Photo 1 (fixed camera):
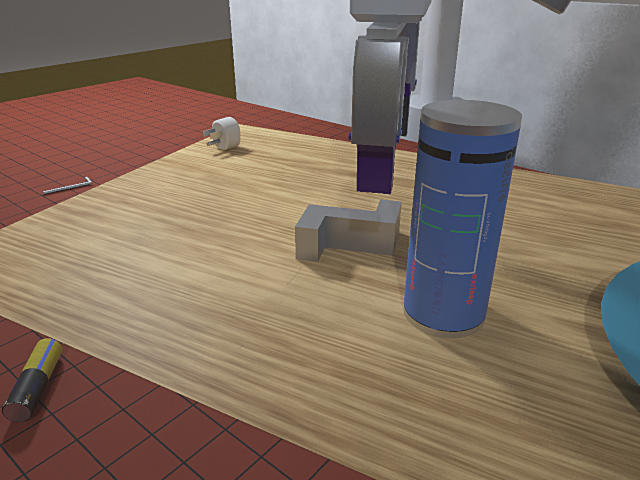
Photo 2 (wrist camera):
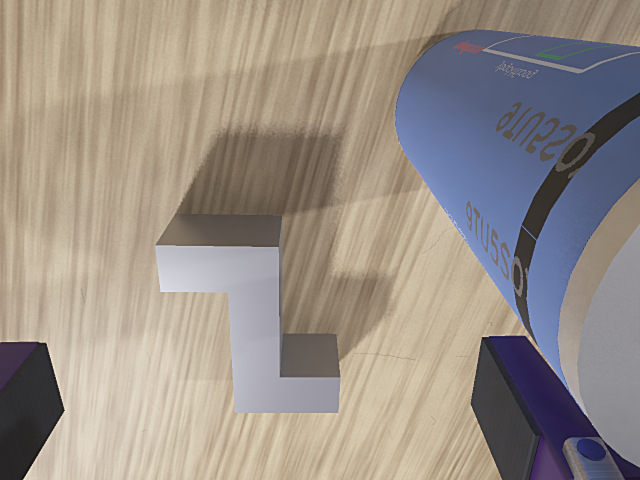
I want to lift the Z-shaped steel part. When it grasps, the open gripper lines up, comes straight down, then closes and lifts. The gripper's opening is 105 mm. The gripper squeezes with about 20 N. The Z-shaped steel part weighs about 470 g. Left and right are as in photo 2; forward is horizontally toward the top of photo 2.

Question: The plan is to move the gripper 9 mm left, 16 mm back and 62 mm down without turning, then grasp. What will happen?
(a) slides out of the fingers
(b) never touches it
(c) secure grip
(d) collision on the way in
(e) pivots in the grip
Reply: c

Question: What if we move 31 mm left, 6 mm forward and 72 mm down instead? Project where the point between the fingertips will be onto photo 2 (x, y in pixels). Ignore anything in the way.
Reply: (199, 235)

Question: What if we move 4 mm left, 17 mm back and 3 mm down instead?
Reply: (257, 417)

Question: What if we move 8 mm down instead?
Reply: (270, 353)
